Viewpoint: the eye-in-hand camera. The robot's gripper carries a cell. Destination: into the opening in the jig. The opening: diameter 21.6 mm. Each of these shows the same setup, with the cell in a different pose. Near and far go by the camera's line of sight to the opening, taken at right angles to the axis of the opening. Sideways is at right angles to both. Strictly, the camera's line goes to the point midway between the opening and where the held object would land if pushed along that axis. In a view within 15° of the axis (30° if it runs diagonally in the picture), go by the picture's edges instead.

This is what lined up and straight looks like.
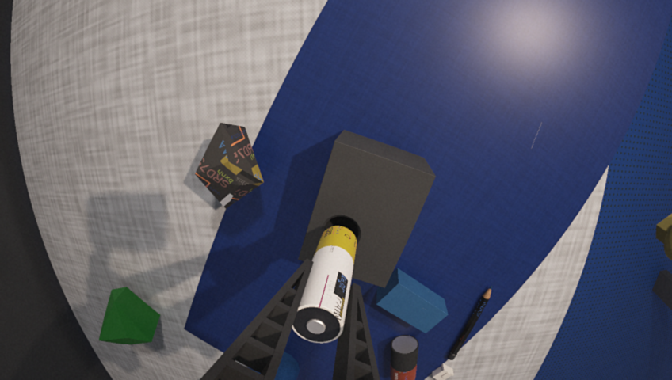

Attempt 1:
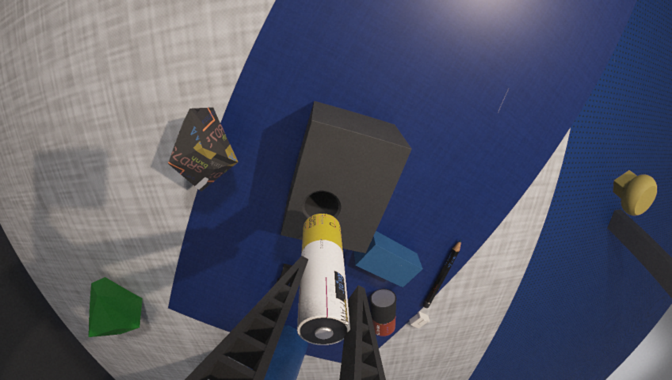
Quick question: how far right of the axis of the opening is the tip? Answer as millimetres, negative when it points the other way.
0.1
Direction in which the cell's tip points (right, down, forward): [-0.05, -0.49, 0.87]
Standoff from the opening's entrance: 22.5 mm

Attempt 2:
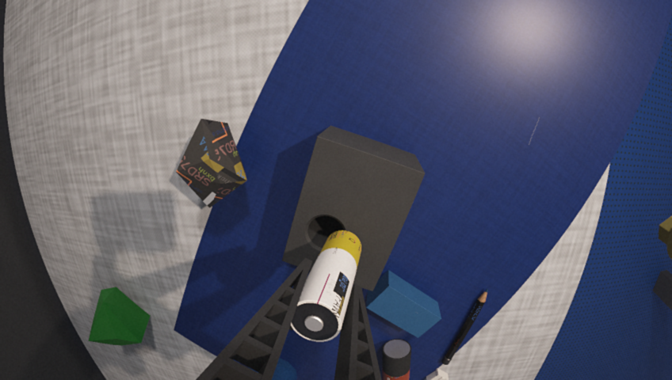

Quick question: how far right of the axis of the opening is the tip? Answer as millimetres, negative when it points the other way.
12.2
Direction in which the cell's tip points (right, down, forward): [0.18, -0.26, 0.95]
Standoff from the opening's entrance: 1.9 mm

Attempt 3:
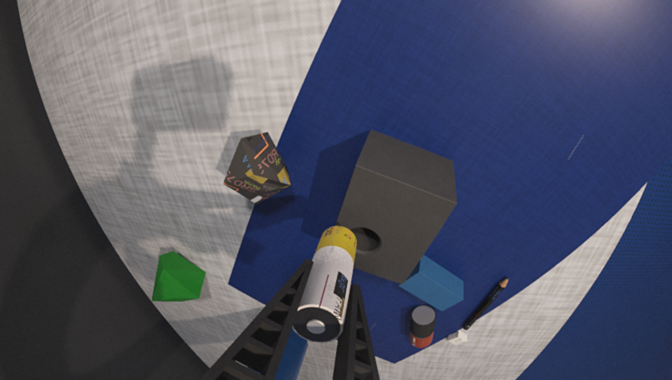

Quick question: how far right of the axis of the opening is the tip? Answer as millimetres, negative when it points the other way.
-14.0
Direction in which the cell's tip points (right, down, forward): [0.13, -0.32, 0.94]
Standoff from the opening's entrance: 19.1 mm

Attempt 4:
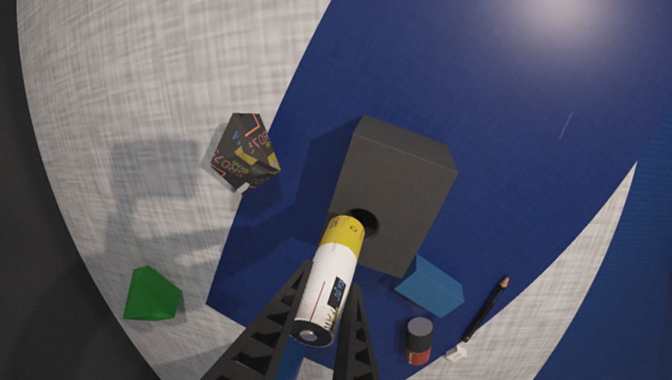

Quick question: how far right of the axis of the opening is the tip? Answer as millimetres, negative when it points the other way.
-6.4
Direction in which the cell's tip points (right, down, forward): [0.24, -0.50, 0.83]
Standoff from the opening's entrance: 12.3 mm

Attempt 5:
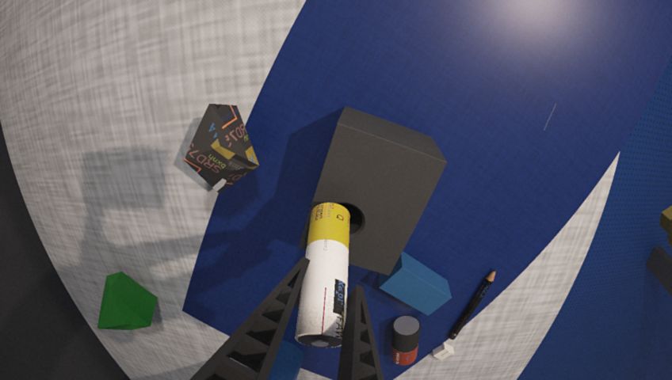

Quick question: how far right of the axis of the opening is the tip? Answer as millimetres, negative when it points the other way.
-7.9
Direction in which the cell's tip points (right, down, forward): [0.05, -0.71, 0.70]
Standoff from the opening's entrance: 6.2 mm

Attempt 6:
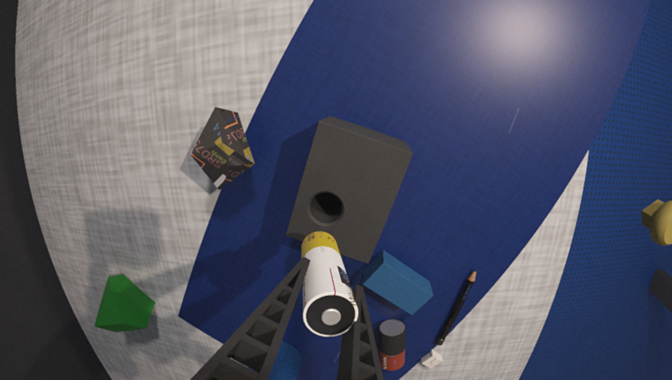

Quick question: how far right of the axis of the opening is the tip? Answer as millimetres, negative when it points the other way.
5.2
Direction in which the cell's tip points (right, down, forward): [-0.11, -0.19, 0.97]
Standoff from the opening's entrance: 28.2 mm

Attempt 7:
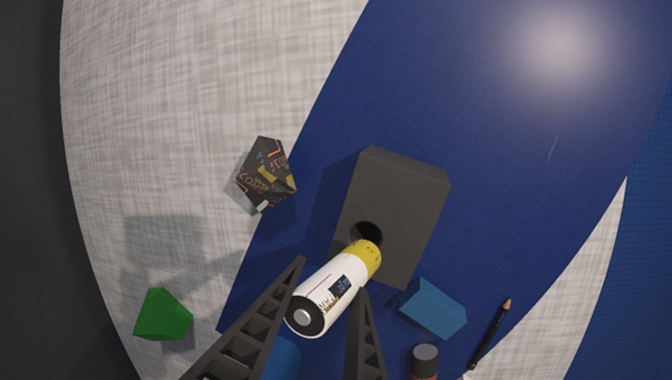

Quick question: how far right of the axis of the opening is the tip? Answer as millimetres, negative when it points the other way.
3.9
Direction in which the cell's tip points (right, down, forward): [0.41, -0.15, 0.90]
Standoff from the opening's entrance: 28.8 mm
